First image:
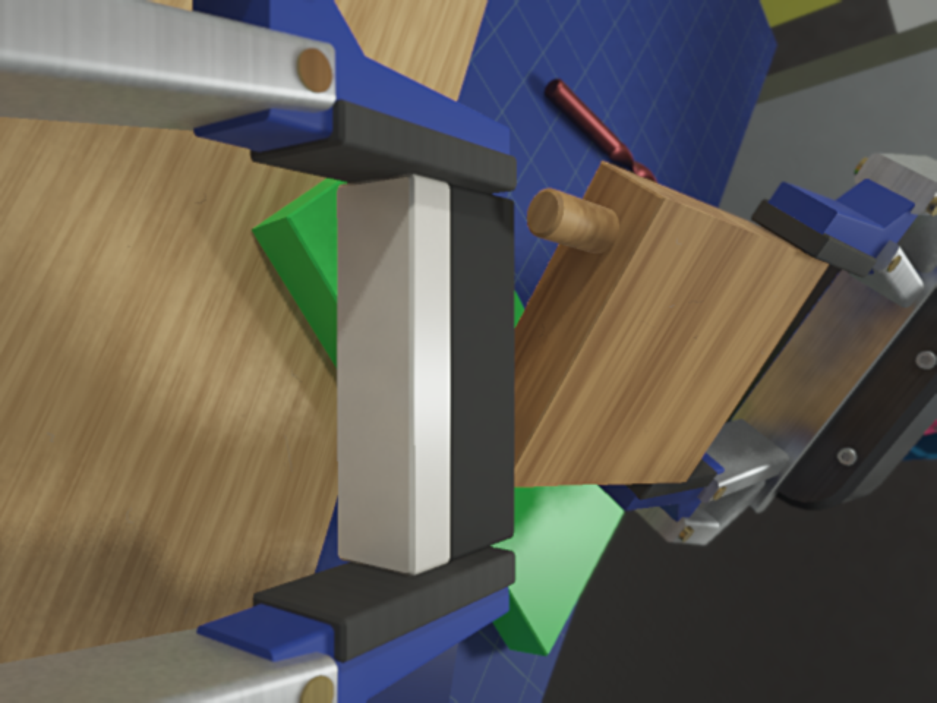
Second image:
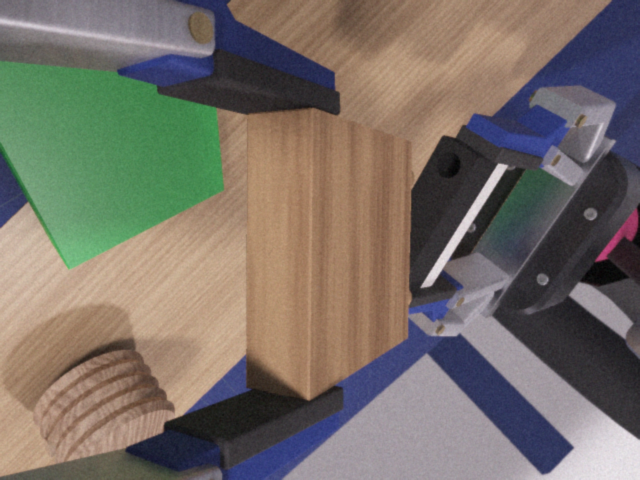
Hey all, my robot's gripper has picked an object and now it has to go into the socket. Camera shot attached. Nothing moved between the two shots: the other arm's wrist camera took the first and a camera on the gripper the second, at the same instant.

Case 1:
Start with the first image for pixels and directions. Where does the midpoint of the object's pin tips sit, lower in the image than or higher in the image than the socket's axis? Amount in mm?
Higher, 7.9 mm

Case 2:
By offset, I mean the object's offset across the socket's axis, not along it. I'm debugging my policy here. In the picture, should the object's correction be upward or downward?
Downward
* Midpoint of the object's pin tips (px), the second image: (402, 237)

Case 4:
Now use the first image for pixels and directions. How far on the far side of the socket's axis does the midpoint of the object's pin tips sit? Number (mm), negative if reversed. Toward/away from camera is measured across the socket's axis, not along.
-0.4
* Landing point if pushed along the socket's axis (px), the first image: (478, 318)
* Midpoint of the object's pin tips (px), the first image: (488, 318)
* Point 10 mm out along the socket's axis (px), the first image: (511, 366)
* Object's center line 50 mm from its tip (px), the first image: (664, 349)
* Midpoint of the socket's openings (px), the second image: (418, 216)

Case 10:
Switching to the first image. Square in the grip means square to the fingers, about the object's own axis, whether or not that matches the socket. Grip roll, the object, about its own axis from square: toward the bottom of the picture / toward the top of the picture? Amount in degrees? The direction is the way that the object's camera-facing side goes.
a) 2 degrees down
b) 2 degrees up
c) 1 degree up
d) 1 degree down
b

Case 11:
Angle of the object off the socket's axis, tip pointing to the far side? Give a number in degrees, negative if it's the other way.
11
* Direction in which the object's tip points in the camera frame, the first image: [-0.73, -0.09, -0.67]

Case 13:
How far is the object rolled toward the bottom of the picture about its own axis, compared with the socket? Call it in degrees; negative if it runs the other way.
32

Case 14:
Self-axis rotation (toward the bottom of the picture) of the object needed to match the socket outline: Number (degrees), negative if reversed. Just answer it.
-32
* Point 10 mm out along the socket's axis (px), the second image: (401, 216)
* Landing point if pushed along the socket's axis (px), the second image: (406, 237)

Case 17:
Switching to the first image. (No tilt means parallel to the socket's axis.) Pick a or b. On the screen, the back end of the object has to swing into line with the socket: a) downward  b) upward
b

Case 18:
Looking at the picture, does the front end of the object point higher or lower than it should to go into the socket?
higher
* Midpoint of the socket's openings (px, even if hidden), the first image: (476, 368)

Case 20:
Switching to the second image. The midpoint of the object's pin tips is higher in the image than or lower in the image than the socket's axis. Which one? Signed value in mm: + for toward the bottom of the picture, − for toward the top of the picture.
6.6

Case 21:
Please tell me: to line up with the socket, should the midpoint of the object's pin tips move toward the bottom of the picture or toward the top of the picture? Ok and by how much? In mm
Up, 6.6 mm
